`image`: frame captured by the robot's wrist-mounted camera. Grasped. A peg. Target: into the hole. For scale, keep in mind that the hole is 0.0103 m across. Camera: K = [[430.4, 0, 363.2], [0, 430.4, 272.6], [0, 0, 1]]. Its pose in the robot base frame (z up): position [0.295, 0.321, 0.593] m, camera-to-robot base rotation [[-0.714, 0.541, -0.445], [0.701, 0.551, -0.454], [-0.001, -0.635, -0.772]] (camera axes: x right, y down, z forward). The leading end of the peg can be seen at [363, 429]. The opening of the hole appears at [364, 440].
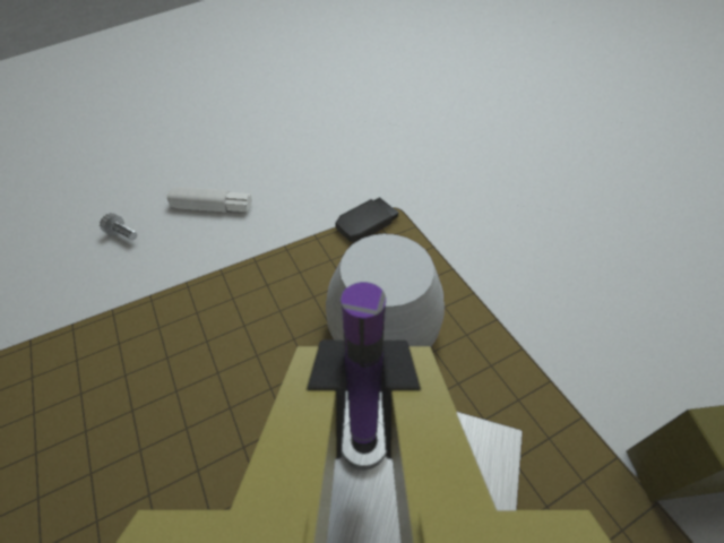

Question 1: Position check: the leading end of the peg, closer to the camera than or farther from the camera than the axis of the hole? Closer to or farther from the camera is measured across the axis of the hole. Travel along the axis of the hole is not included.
closer
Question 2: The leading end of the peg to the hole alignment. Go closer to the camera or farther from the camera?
farther
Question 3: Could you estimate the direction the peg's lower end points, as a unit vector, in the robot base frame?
[0.03, 0.02, -1.00]
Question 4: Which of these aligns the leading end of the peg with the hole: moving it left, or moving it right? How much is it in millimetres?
right, 0.2 mm
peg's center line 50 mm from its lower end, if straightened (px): [363, 360]
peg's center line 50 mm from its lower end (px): [363, 354]
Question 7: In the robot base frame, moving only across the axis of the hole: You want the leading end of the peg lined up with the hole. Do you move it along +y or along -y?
-y
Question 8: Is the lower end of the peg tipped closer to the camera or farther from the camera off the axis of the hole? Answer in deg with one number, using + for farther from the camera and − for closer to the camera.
-2
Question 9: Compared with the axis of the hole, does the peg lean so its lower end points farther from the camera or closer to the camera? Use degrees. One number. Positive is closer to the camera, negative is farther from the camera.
+2
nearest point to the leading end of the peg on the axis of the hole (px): [364, 417]
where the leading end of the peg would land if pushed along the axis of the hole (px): [363, 450]
